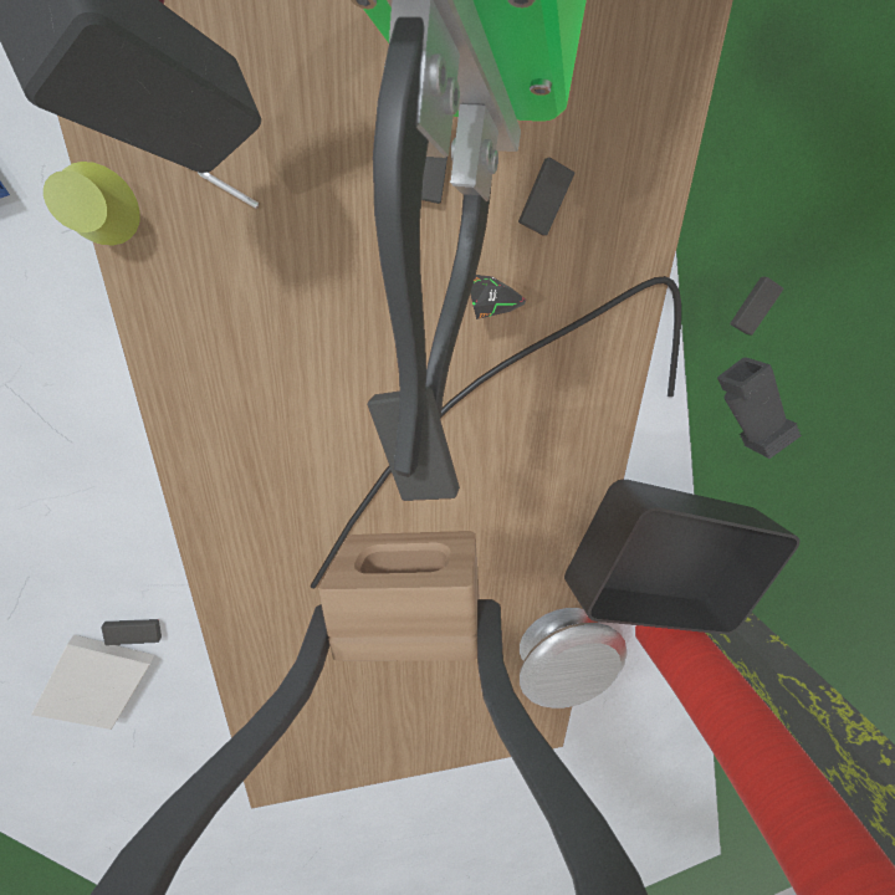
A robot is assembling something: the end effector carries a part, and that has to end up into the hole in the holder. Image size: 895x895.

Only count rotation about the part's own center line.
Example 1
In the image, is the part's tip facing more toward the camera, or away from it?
away
